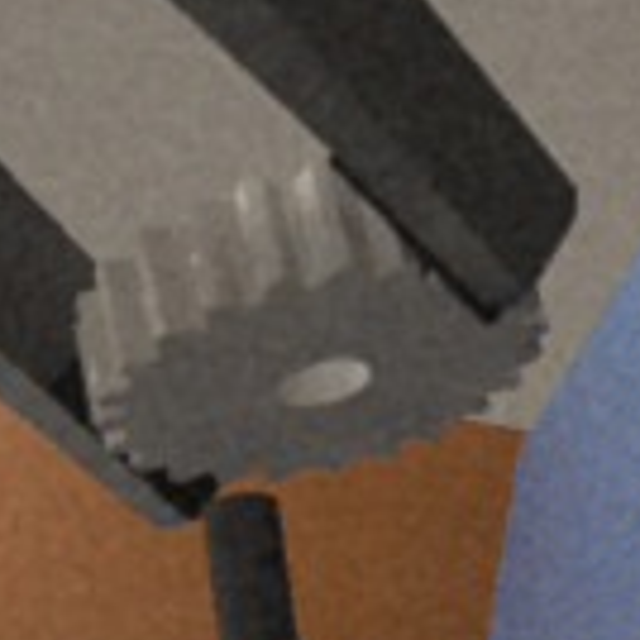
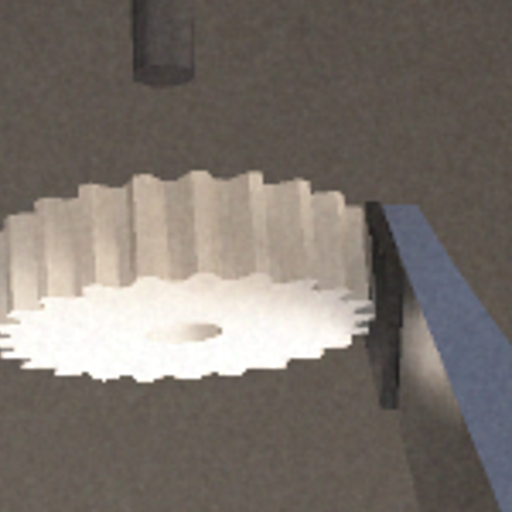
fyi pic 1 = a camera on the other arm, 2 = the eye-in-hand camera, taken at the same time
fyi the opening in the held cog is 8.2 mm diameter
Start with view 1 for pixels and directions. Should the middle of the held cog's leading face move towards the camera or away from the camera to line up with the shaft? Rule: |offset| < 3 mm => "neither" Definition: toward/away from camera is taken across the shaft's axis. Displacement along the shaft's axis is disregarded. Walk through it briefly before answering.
View 1: leading end at (323, 383), shaft at (240, 508)
View 2: leading end at (178, 242), shaft at (163, 76)
Let g be the gap along the axis, d the offset away from view 1's camera, and s the offset to the right in view 1
s ≈ 8.3 mm
In view 1 it looks 9.7 mm out along the axis: 0.92 g - 0.39 d + 0.01 s = 9.7
In view 2 it looks 1.1 mm across the axis (right is positive): 0.77 d - 0.64 s = 1.1
Solving: g = 14.0 mm, d = 8.3 mm
Final answer: Towards
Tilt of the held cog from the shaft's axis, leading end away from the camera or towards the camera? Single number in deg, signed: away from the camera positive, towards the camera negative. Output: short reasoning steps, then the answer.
Leading end at (323, 383)
10 mm back along its center line: (298, 283)
If it were straight, that would be at (308, 283)
The difference has a component of 0.8 px towards the camera
At about 5.46 px/mm, that's 0.8 / 5.46 = 0.1 mm
Its back end leans asin(0.1 / 10) = 1° that way, so its leading end points away from the camera
Final answer: 1
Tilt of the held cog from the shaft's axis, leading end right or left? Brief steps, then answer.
Leading end at (323, 383)
10 mm back along its center line: (298, 283)
If it were straight, that would be at (308, 283)
The difference has a component of 9.3 px left
At about 11.43 px/mm, that's 9.3 / 11.43 = 0.8 mm
Its back end leans asin(0.8 / 10) = 5° that way, so its leading end points right
Final answer: Right
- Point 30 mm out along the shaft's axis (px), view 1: (196, 190)
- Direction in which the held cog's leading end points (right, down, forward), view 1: [0.21, 0.95, -0.22]
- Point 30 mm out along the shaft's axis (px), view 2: (169, 373)
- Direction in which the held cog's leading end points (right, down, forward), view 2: [-0.06, -0.96, 0.26]
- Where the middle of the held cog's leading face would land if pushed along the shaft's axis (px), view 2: (175, 116)
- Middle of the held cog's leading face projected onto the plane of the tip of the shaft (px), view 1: (347, 532)
